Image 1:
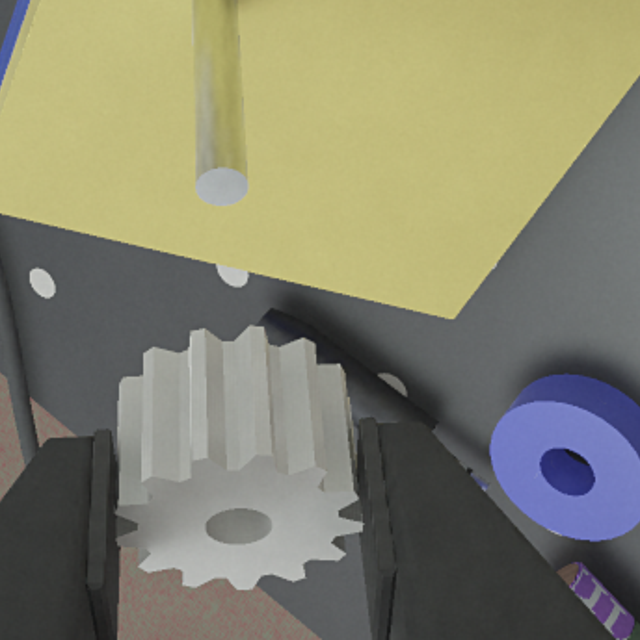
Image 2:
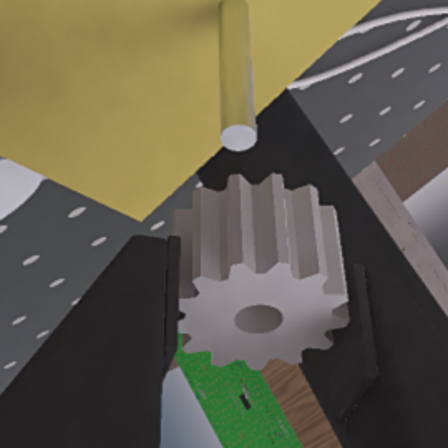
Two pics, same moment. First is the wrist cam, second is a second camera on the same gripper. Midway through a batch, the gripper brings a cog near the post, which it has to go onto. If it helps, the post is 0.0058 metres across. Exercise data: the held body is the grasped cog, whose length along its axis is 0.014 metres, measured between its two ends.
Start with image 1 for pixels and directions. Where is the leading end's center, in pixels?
(233, 399)

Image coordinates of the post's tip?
(222, 187)

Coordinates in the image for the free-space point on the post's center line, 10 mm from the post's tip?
(224, 253)

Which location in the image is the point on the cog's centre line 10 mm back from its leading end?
(237, 485)

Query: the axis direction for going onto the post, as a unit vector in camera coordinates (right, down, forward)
[-0.04, -0.70, 0.71]

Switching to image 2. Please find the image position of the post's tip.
(238, 137)

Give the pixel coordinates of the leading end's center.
(254, 230)

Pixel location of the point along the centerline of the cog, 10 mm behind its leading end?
(257, 290)

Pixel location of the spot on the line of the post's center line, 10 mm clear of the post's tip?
(240, 184)

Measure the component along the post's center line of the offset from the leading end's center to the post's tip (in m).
0.0242

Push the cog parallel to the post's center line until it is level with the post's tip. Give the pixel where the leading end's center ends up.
(247, 110)

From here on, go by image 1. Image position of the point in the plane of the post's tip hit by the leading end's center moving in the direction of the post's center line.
(226, 226)

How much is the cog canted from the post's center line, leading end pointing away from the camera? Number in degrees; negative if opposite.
0

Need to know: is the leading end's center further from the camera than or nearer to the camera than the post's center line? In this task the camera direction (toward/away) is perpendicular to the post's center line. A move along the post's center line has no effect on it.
further

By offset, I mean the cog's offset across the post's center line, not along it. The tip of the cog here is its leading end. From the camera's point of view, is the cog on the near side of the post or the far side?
The far side.
